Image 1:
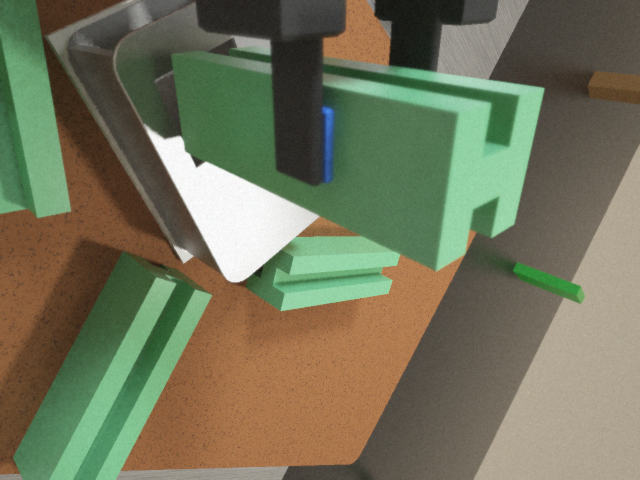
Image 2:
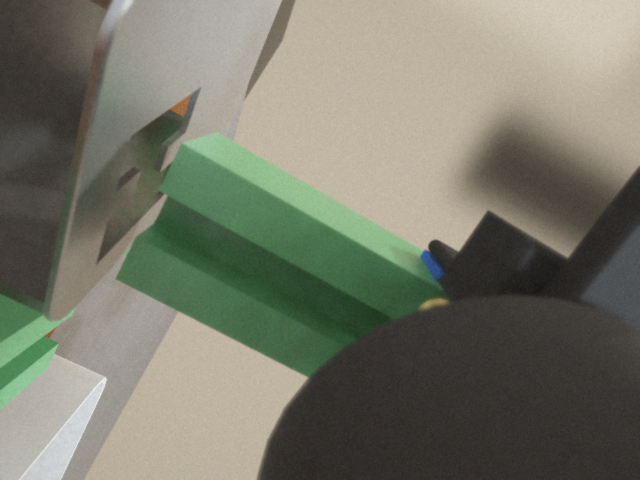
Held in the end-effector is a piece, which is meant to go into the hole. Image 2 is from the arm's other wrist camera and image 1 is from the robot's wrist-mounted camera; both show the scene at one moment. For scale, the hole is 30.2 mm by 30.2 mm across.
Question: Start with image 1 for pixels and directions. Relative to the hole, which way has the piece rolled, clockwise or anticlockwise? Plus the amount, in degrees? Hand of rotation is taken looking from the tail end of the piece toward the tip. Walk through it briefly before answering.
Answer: Across its tip, its midline runs from x=215, y=49 to x=224, y=142
Matched to the hole, that would run from x=201, y=53 to x=235, y=138
So it's rolled about 19° clockwise
Answer: Clockwise, 19 deg
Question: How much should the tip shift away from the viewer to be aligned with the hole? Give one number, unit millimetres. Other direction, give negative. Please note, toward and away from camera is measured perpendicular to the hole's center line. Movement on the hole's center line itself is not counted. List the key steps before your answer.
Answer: Image 1: tip at x=219, y=98, hole at x=214, y=104
Image 2: tip at x=171, y=197, hole at x=151, y=171
Let g be the gap along the axis, d the offset away from image 1's camera, and s the offset downward in image 1
s ≈ -2.1 mm
In image 1 it looks 1.1 mm out along the axis: 0.55 g + 0.83 d + 0.01 s = 1.1
In image 2 it looks 5.7 mm out along the axis: 0.97 g + 0.02 d + 0.24 s = 5.7
Solving: g = 6.5 mm, d = -2.9 mm
Answer: 2.9
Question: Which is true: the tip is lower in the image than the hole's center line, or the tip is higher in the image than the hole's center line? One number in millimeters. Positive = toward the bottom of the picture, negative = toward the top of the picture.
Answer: -2.1
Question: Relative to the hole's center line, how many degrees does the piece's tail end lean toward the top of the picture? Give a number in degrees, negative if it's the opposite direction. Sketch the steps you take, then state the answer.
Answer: Tip at x=219, y=98
50 mm back along its center line: x=334, y=132
If it were straight, that would be at x=338, y=128
The difference has a component of 4.9 px toward the bottom of the picture
At about 4.37 px/mm, that's 4.9 / 4.37 = 1.1 mm
Its tail end leans asin(1.1 / 50) = 1° that way, so its tip points toward the top of the picture
Answer: -1
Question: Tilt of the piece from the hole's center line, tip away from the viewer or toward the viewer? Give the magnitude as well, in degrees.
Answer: Away, 1 deg
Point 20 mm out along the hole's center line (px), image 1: x=252, y=114
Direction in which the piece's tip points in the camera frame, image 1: [-0.67, -0.35, 0.65]
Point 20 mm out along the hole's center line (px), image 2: x=239, y=217
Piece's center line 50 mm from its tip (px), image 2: x=383, y=313
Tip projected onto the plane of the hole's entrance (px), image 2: x=141, y=182
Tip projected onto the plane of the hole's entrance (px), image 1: x=208, y=95
